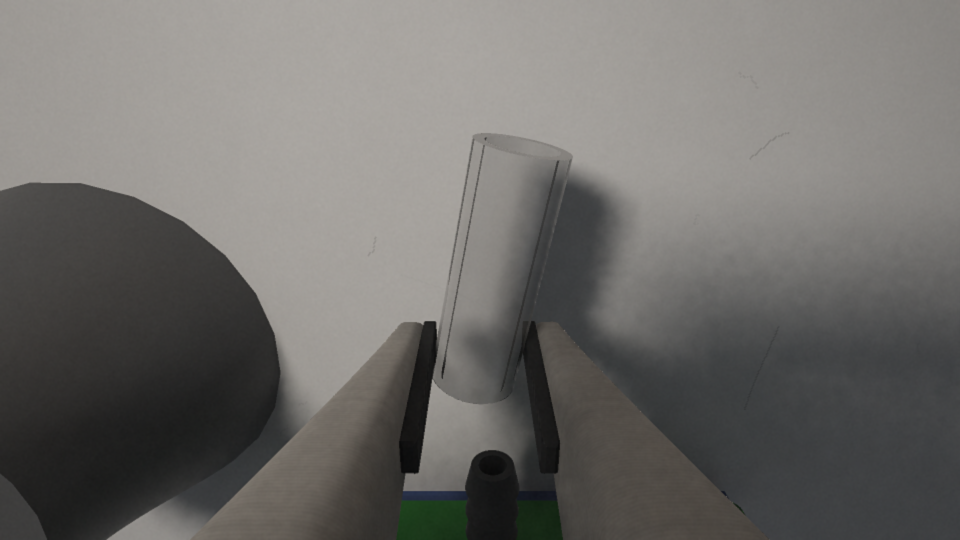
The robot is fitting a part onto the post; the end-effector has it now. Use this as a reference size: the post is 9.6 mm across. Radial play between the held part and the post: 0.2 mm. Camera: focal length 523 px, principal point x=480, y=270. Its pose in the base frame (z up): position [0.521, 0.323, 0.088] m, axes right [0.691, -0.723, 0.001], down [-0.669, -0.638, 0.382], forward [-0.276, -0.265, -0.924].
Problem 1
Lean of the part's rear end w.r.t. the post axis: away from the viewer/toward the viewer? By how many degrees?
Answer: Toward, 2°

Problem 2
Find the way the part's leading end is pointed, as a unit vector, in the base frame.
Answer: [-0.84, -0.55, -0.03]

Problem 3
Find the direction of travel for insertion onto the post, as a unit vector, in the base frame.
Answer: [-0.72, -0.69, 0.00]

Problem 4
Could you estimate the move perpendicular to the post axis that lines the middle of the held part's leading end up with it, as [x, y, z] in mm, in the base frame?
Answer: [2.3, -2.4, -1.2]

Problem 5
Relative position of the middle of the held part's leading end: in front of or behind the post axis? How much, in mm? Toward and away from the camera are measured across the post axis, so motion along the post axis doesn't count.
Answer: In front, 1.3 mm
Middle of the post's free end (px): x=492, y=465
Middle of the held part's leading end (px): x=472, y=377
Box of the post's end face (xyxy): [471, 450, 514, 481]
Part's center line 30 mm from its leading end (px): x=512, y=195
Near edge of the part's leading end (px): x=471, y=404
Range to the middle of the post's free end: 9.7 cm
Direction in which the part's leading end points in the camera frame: [-0.18, 0.90, 0.40]
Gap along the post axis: 18.7 mm
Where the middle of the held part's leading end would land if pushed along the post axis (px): x=473, y=470
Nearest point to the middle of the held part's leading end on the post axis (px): x=493, y=373
